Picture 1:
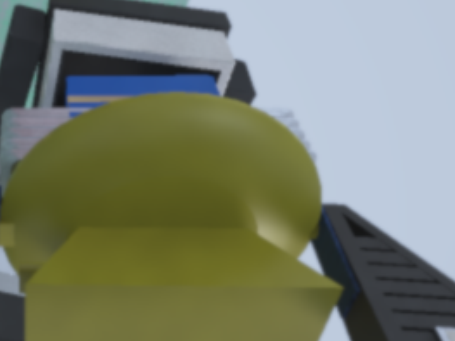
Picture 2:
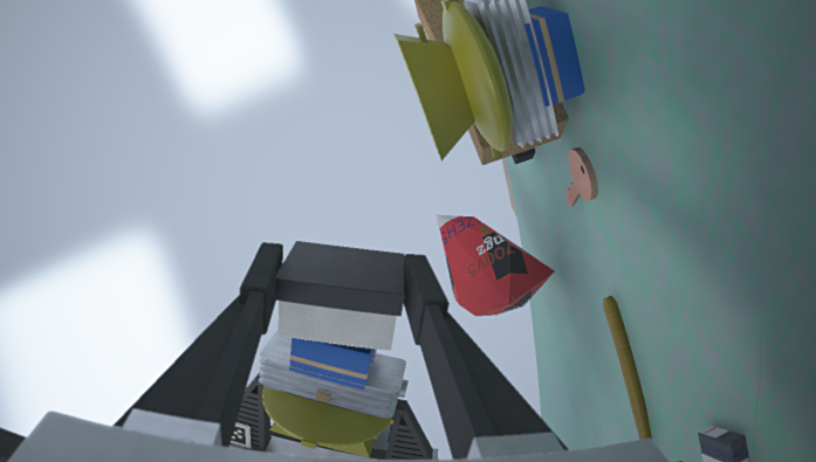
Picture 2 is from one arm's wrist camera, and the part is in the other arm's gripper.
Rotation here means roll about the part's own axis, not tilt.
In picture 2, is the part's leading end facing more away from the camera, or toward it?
Toward
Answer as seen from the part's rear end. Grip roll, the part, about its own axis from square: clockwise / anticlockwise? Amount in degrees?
2 degrees anticlockwise
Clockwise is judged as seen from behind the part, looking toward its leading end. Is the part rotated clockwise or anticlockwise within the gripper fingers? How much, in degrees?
2 degrees anticlockwise
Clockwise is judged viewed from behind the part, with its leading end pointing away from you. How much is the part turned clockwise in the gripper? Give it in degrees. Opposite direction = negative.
-2
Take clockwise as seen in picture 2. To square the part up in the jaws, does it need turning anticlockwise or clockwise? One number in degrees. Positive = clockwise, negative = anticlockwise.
-2
